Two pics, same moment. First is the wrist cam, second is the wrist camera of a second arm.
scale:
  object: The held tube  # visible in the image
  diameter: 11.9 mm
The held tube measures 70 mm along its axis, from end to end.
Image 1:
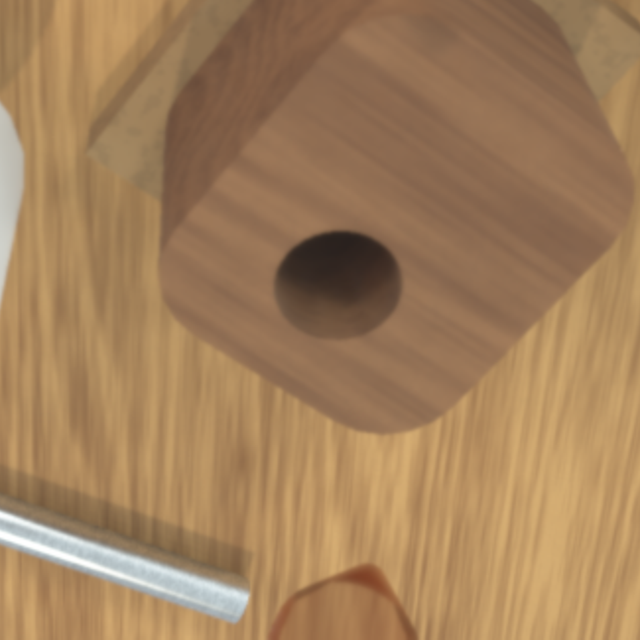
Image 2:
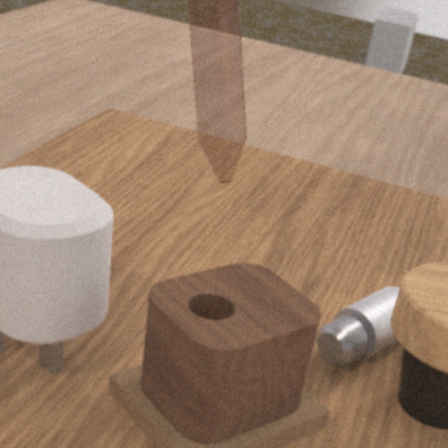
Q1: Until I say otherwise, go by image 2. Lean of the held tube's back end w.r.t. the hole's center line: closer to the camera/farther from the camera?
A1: Farther

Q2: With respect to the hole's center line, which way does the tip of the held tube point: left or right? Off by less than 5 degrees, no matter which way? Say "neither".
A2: Right

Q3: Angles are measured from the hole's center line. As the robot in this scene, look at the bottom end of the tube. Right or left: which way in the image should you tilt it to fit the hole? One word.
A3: left

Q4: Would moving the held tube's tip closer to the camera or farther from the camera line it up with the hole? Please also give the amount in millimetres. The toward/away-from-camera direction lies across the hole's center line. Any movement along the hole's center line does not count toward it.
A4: Farther, 4.3 mm

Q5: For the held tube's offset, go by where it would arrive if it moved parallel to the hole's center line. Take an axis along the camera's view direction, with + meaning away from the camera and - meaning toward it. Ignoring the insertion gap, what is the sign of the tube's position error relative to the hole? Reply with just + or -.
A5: -

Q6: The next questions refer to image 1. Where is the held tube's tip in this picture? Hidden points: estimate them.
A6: [368, 579]

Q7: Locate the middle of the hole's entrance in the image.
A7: [338, 286]

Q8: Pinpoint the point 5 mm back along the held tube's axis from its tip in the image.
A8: [358, 610]

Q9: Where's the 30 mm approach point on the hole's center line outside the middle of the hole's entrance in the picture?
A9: [363, 464]

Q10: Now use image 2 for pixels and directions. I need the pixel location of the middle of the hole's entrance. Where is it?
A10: [211, 306]

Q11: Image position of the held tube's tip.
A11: [225, 181]

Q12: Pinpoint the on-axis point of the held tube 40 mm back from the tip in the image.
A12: [214, 9]

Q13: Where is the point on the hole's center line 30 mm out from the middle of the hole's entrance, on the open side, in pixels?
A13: [226, 211]

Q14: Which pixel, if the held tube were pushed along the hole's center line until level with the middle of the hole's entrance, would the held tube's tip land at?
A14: [205, 314]

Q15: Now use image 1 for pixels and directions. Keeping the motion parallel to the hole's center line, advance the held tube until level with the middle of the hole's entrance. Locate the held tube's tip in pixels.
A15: [334, 322]

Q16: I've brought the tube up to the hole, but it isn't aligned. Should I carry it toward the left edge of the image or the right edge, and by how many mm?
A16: The right edge, 0.9 mm

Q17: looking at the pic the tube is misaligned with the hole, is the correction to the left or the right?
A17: to the right
